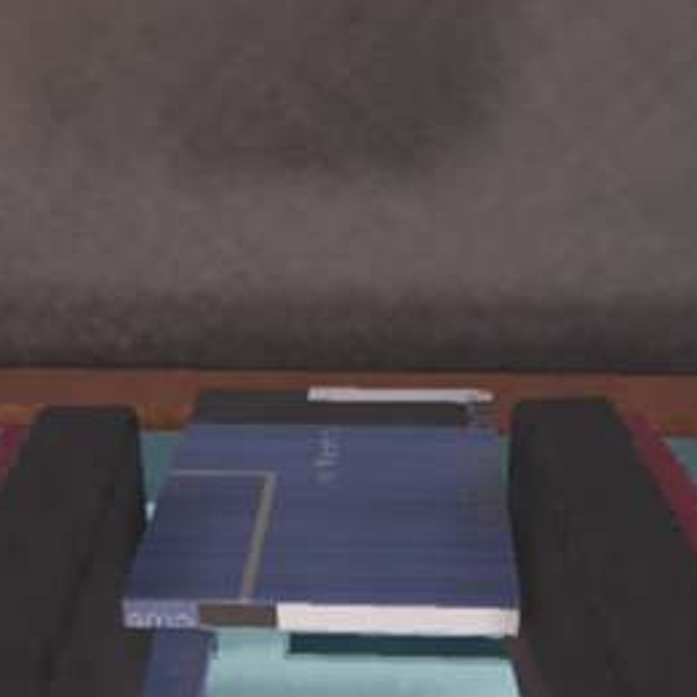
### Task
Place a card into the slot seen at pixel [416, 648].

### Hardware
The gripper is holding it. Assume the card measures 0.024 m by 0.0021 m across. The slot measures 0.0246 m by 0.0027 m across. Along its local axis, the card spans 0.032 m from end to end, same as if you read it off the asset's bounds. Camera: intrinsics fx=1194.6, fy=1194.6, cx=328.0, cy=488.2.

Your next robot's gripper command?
Move the card 6 mm to the right and 27 mm further from the camera. Then push it straight in.
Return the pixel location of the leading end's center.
(344, 399)
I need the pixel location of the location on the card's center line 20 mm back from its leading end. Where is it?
(330, 518)
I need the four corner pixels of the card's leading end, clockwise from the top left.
(200, 386), (490, 389), (488, 412), (202, 409)
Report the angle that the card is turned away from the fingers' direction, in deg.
4
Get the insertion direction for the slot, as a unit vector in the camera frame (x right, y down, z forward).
[0.04, -0.50, 0.86]
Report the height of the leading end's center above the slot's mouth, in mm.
1
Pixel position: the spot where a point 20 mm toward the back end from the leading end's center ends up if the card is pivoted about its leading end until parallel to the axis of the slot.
(335, 526)
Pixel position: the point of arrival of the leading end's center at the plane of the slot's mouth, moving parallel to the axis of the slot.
(345, 392)
